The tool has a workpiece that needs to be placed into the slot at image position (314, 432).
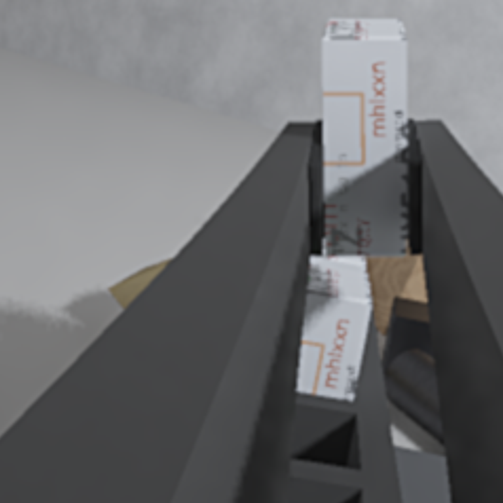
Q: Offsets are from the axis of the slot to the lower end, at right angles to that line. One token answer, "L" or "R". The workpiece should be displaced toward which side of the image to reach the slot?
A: L
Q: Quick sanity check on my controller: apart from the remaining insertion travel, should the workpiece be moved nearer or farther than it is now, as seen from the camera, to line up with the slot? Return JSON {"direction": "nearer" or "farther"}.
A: {"direction": "nearer"}
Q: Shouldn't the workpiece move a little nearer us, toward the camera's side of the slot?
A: Yes
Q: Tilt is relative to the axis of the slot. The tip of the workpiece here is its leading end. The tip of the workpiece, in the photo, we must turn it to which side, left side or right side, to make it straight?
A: left
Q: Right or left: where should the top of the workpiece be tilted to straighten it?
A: right
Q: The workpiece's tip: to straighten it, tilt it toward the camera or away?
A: Toward, by 11°.
